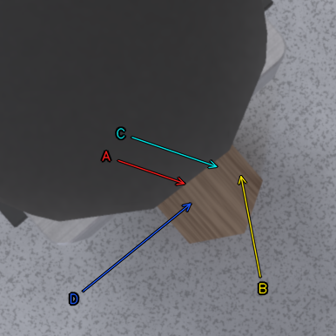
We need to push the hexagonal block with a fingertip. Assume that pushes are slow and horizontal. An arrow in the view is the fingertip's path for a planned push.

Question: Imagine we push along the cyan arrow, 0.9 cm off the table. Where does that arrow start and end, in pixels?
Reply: From (132, 137) to (216, 166)

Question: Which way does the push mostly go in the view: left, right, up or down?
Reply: right

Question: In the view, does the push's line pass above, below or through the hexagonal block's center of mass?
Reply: Above it

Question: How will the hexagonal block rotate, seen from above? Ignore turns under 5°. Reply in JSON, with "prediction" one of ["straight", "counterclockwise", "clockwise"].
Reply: {"prediction": "clockwise"}
